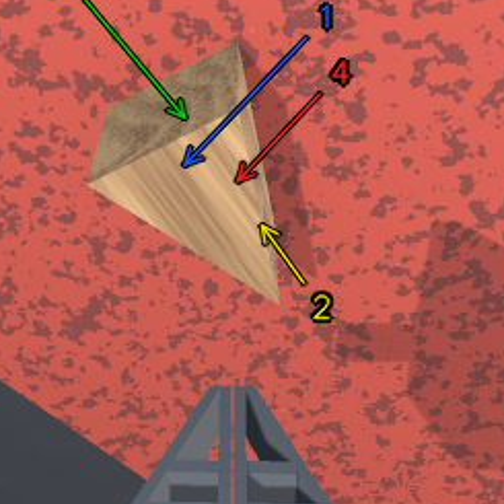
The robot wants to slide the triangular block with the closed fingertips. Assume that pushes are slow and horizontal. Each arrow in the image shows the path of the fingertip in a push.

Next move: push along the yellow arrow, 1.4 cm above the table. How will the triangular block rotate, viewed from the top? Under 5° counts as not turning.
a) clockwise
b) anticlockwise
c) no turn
c
